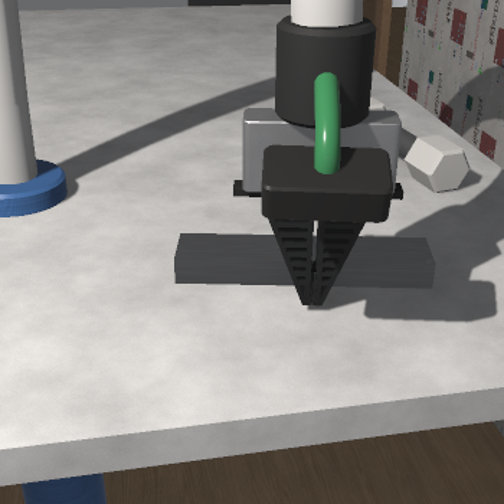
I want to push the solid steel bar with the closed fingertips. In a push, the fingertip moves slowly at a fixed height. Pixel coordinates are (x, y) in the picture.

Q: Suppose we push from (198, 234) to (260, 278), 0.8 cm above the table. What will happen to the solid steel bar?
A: It slides, and turns counterclockwise by about 30° (seen from above).

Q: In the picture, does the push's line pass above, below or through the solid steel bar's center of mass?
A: Below it

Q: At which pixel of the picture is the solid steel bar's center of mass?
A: (303, 260)
